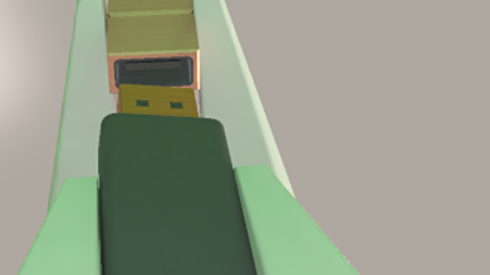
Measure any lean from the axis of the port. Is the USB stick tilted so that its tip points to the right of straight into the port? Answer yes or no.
no
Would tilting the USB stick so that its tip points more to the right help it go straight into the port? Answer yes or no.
yes
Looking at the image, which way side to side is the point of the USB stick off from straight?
Left
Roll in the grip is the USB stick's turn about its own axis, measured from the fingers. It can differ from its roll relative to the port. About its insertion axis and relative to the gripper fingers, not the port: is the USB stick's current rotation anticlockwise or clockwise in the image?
clockwise
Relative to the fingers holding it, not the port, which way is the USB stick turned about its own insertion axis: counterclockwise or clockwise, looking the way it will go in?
Clockwise
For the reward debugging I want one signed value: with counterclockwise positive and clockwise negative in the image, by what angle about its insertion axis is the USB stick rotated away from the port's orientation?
-9°
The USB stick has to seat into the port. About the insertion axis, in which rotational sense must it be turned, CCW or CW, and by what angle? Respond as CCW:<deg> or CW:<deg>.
CCW:9
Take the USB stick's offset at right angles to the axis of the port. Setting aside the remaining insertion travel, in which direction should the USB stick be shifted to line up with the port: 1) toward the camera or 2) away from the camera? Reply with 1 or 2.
2
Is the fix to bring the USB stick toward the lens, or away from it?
Away from the lens, 1.9 mm.
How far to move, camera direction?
1.9 mm away from the camera.
